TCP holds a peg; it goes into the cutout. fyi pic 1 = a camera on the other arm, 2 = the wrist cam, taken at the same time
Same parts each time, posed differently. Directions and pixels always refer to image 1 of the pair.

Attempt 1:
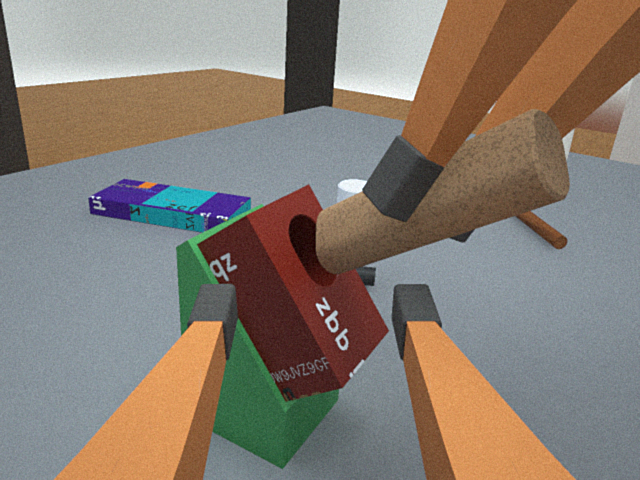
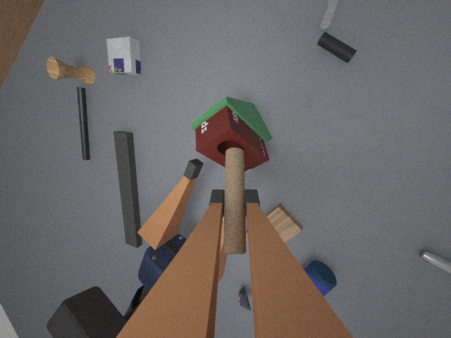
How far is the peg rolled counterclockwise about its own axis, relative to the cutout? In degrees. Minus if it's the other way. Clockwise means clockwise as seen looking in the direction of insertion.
-38.9
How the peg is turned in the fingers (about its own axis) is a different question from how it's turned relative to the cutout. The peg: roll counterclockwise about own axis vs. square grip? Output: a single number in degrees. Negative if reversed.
-1.5
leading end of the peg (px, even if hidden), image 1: (331, 241)

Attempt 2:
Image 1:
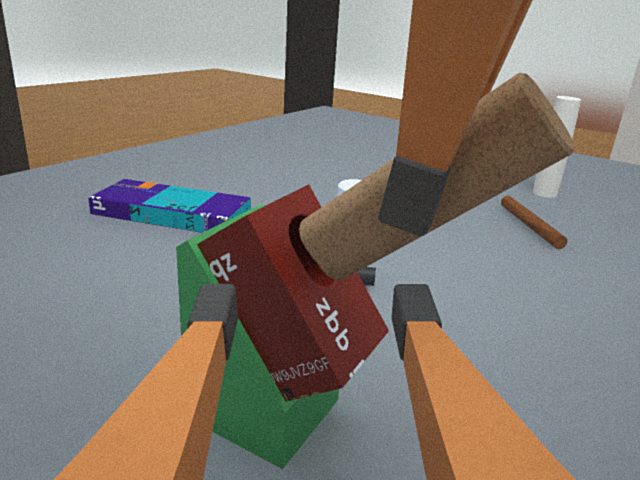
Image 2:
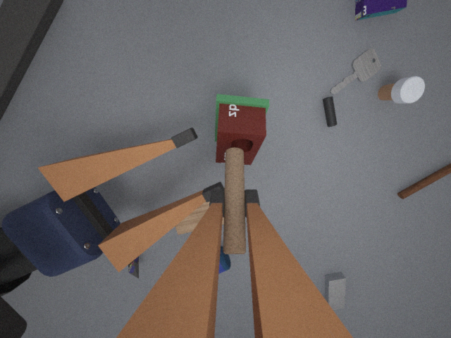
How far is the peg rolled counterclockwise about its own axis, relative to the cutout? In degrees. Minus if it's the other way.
6.6
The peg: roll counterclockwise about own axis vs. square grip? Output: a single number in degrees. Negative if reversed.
0.0
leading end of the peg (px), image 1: (322, 250)

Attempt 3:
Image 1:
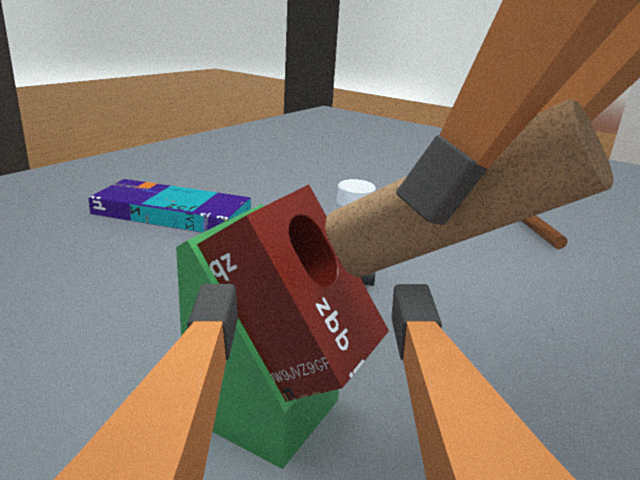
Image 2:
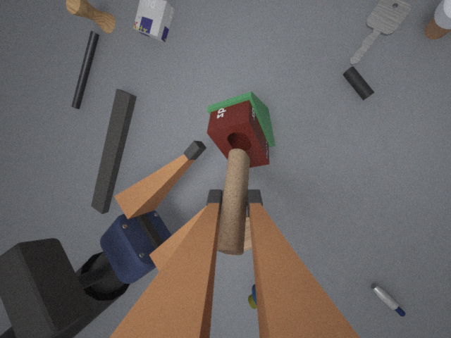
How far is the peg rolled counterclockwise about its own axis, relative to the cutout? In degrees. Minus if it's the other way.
-0.4
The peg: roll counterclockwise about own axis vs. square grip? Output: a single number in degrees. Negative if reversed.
23.4
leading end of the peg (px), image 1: (345, 244)

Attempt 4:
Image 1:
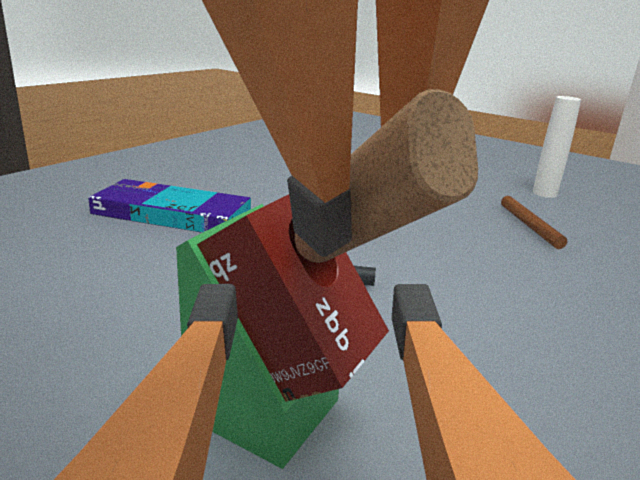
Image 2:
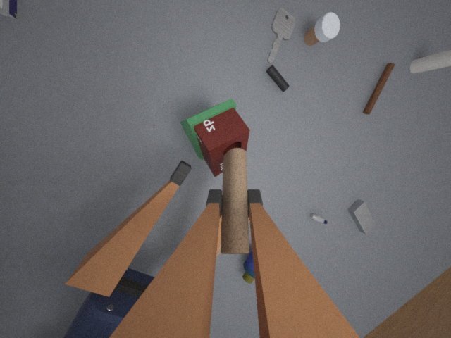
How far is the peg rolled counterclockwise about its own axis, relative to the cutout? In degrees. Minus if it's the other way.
-31.9
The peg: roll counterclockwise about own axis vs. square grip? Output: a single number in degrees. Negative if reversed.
-31.9
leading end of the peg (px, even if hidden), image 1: (315, 228)
